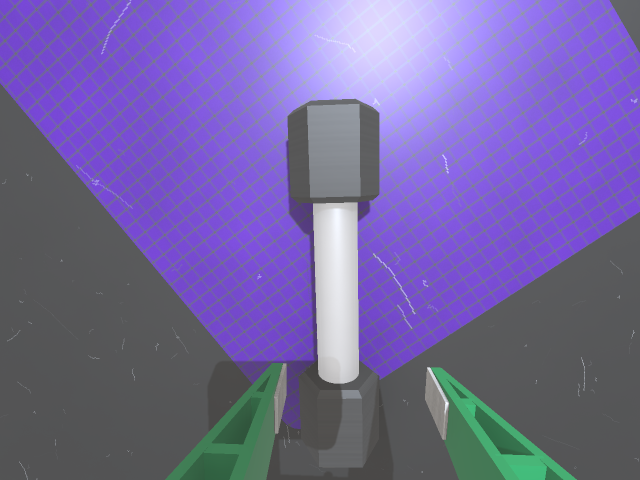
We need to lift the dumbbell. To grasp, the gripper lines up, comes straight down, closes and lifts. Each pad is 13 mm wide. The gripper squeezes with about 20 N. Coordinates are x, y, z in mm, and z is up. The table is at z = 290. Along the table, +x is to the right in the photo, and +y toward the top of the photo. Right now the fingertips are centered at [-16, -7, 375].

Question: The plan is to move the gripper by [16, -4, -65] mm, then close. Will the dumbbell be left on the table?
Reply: Yes

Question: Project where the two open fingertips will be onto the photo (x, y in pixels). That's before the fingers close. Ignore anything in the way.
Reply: [329, 319] and [420, 322]
